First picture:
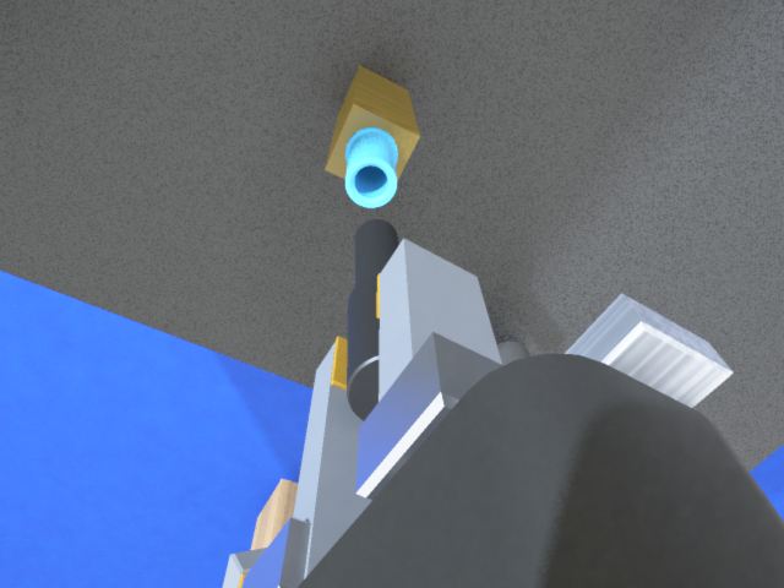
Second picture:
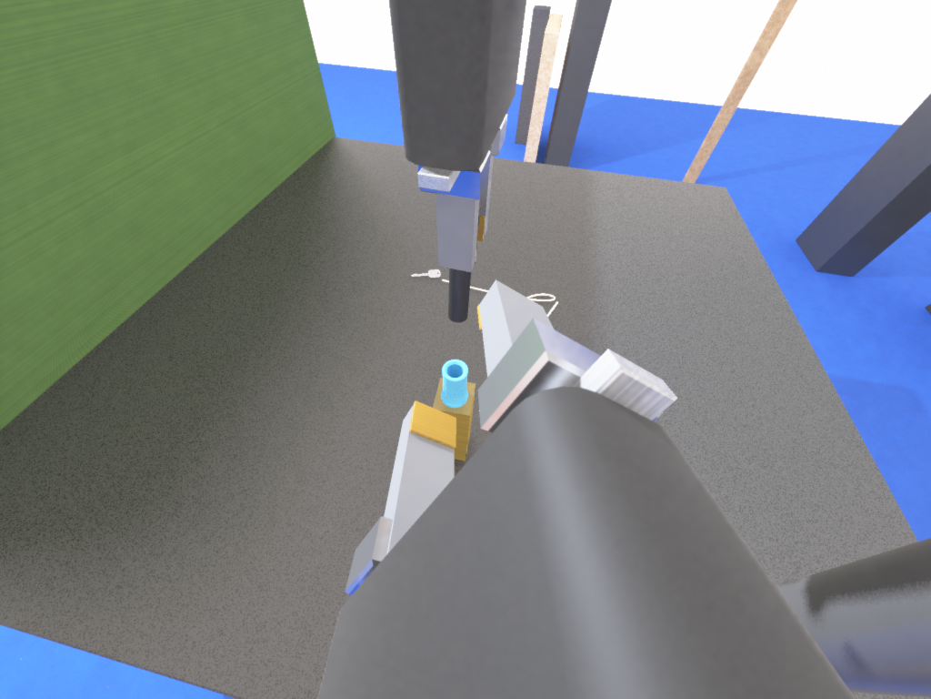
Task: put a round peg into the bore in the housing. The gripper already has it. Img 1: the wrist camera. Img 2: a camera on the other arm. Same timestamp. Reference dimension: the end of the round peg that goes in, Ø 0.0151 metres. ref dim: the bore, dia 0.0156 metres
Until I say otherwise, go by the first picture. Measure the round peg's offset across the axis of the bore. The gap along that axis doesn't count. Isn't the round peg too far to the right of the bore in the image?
Yes
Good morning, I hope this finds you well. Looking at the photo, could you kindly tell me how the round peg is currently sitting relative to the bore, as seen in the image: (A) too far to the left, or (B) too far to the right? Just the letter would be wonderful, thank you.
B
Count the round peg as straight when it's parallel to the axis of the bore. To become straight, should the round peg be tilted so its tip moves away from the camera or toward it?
It should be tilted so its tip moves toward the camera.
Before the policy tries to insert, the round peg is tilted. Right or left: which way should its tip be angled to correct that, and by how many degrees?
Right, 2.2 degrees
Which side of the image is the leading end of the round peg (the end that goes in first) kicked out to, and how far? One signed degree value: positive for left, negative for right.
2.2°
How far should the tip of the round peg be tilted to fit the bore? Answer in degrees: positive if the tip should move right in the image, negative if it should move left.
+2.2°
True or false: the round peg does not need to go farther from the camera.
False
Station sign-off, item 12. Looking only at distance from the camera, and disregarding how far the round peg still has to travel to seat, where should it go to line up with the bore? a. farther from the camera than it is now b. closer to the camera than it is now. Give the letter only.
a
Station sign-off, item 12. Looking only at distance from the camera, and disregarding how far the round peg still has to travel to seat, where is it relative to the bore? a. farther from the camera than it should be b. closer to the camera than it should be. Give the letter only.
b
